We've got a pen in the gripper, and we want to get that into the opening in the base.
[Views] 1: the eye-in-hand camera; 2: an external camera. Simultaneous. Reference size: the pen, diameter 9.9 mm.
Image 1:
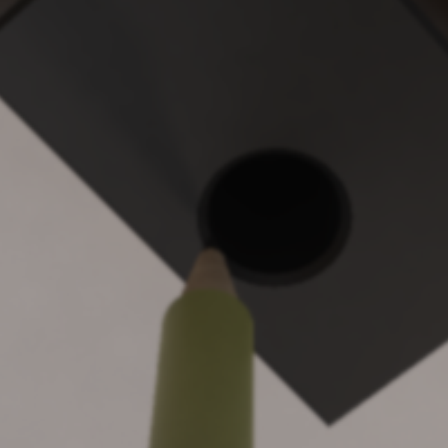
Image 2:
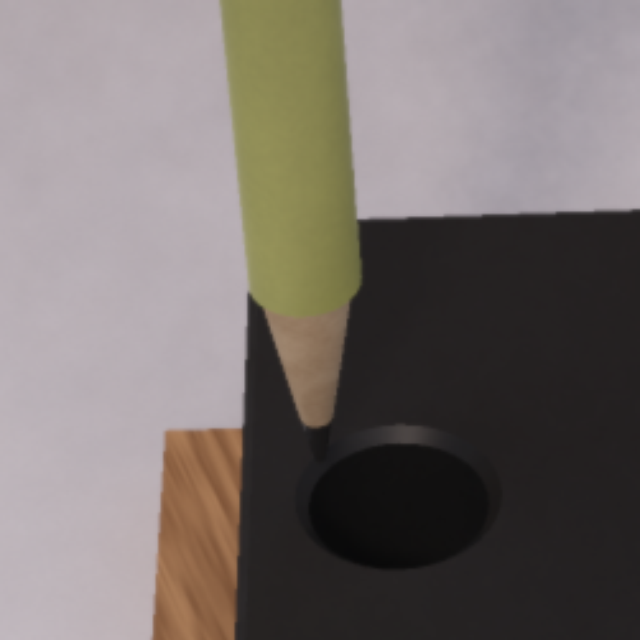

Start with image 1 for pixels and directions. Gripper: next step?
Move the pen 7.7 mm right. Then slide it straight in.
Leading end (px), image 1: (211, 239)
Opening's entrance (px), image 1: (274, 218)
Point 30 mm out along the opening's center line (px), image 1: (286, 349)
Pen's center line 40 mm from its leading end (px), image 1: (202, 428)
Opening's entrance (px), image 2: (398, 495)
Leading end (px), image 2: (320, 459)
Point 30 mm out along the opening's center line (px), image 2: (385, 243)
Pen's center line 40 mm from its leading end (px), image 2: (289, 107)
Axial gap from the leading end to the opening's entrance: 1.6 mm
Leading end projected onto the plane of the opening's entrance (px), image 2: (321, 471)
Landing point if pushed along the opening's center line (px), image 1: (211, 233)

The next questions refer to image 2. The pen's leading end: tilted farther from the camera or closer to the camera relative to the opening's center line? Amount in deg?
Closer, 1°

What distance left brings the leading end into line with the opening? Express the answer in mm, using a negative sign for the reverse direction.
-6.9
